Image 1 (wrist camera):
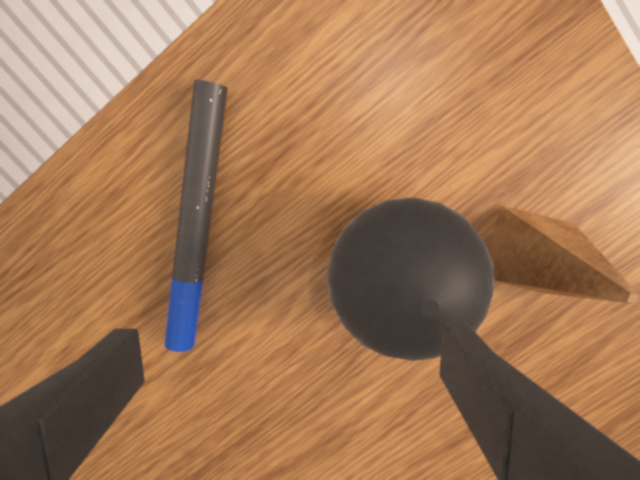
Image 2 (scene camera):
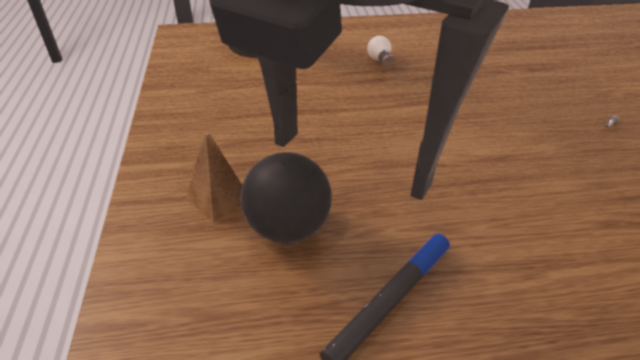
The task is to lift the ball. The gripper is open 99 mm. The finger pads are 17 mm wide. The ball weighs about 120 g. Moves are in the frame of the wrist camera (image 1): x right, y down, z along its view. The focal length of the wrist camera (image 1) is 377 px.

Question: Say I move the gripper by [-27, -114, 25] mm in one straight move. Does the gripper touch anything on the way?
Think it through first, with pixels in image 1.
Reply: Path of the gripper's tip: [291, 353] to [228, 47]
Height above the table: 89 mm to 40 mm
Nothing is in the way.
Answer: No
